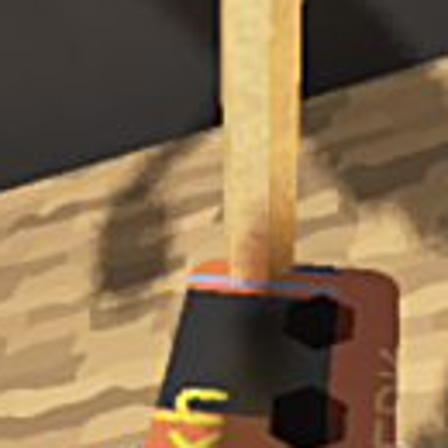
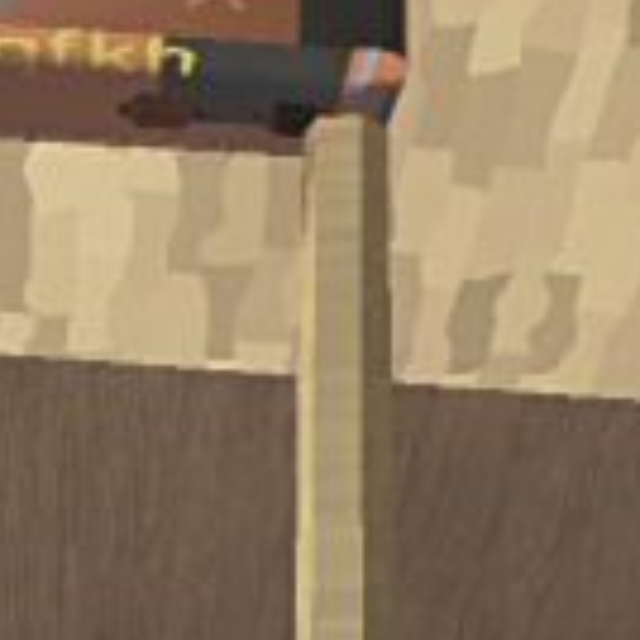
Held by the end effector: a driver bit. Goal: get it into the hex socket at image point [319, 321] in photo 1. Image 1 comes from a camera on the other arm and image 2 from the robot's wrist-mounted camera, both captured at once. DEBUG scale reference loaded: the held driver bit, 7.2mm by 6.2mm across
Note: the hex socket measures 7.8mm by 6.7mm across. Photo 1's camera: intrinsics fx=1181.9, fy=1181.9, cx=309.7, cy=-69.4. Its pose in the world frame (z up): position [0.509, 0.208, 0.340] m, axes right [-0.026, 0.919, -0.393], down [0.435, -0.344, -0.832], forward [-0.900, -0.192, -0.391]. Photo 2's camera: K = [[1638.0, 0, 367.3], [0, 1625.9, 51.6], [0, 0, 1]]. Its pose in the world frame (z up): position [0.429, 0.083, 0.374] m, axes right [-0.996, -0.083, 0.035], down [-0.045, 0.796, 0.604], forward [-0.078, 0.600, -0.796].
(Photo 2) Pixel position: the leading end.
[345, 129]

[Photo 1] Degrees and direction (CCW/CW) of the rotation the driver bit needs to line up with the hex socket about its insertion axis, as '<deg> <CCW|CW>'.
19 CW

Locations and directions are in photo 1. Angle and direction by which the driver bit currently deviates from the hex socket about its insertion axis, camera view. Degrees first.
19° counterclockwise

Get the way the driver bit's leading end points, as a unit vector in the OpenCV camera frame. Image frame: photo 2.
[-0.01, -0.88, 0.48]

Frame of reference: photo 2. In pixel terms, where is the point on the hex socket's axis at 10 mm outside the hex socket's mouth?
[295, 226]

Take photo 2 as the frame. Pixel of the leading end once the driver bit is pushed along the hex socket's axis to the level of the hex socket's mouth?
[345, 90]

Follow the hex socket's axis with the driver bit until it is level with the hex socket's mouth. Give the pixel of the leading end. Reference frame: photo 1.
[259, 292]

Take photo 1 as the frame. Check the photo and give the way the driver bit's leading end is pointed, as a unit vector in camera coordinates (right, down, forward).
[-0.02, 0.90, 0.43]

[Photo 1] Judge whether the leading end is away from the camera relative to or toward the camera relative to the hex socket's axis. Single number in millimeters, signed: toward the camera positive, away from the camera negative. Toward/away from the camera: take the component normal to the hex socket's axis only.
-3.9

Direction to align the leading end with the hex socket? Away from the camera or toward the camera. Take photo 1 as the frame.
Toward

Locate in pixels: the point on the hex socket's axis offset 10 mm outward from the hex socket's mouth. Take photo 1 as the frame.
[322, 238]

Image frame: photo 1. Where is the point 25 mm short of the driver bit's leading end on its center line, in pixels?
[260, 42]

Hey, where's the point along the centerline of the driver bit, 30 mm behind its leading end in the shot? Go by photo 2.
[345, 493]

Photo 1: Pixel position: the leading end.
[259, 263]

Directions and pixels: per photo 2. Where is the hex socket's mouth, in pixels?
[297, 120]

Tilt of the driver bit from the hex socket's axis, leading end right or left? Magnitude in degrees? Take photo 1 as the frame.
0°

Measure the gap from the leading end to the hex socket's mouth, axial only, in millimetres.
3.6 mm

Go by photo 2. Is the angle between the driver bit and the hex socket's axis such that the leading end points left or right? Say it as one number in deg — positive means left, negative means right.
0
